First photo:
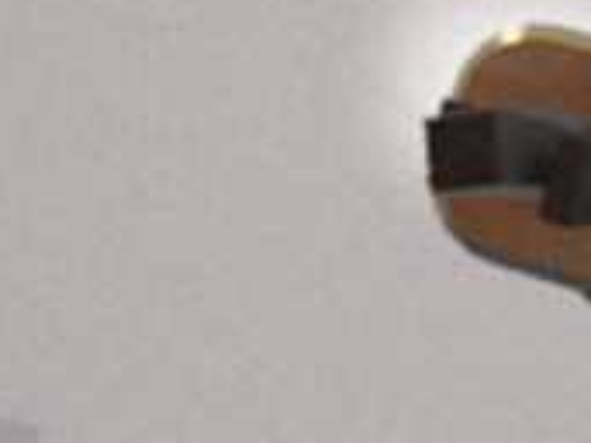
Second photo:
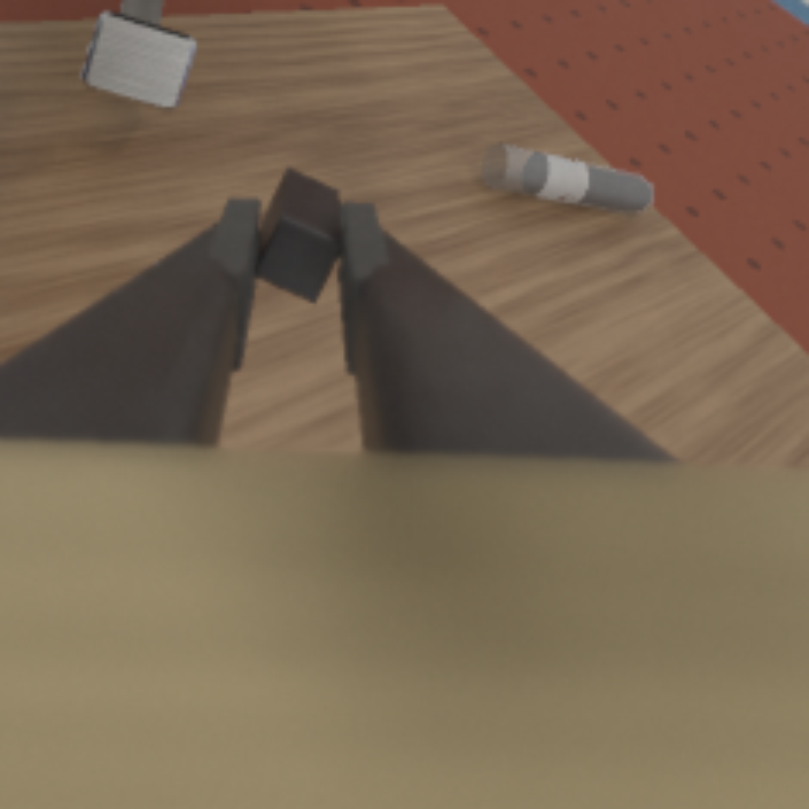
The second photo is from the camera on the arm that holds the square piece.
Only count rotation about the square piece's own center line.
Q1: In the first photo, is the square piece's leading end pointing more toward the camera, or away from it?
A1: toward
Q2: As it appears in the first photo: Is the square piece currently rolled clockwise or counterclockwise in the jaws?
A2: counterclockwise
